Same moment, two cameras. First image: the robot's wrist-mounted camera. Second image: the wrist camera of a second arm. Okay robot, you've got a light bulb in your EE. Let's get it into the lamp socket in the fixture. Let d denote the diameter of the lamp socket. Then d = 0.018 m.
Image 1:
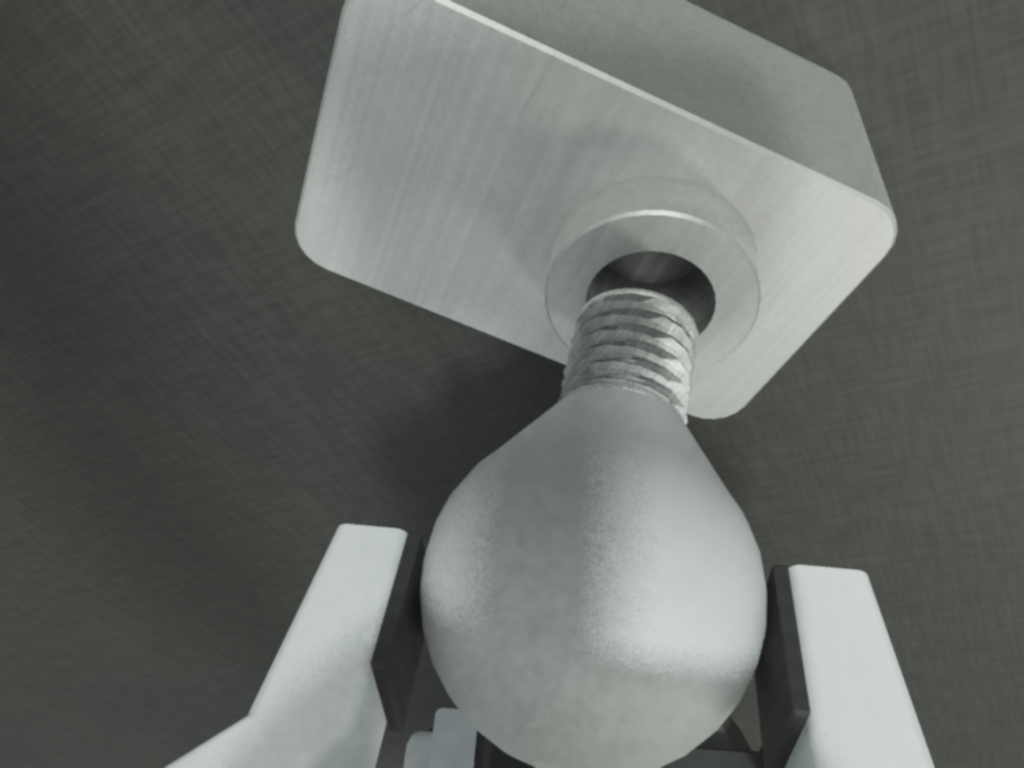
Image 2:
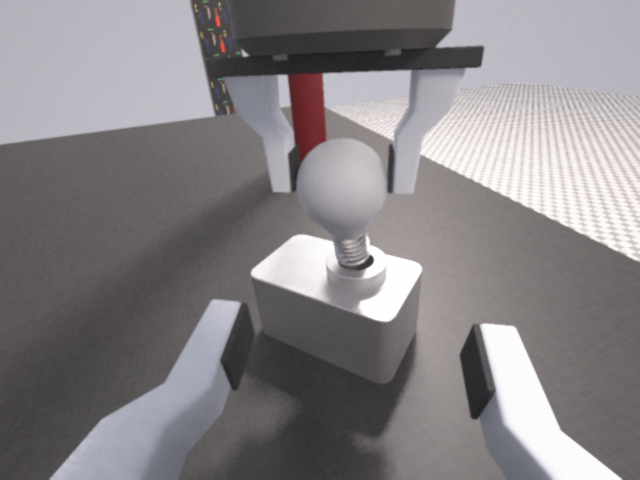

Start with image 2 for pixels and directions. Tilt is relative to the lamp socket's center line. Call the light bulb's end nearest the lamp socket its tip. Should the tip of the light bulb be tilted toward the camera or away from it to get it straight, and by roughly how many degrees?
Toward the camera, 9.1°

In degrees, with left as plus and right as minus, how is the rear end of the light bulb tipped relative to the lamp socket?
+5.2°

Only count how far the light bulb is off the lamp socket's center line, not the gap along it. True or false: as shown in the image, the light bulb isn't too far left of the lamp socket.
False

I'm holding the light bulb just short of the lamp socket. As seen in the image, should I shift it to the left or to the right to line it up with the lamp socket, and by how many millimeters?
To the right, 1.6 mm

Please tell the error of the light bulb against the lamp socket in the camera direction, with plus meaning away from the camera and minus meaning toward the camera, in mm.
-1.0 mm

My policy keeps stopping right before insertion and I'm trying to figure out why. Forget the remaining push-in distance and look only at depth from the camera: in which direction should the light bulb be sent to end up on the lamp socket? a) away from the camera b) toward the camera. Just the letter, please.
a

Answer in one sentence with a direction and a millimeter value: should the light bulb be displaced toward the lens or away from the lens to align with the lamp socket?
It should be displaced 1.0 mm away from the lens.
